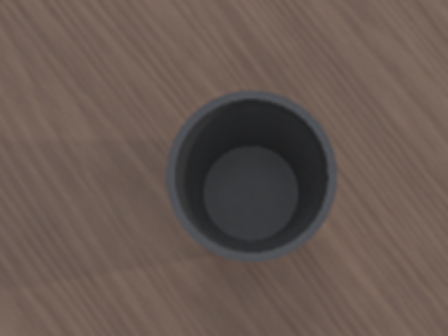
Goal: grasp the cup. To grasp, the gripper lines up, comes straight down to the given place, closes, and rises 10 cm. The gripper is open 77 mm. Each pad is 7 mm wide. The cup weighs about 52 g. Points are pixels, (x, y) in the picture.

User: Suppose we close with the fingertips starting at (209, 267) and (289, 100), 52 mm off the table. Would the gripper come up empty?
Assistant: No.
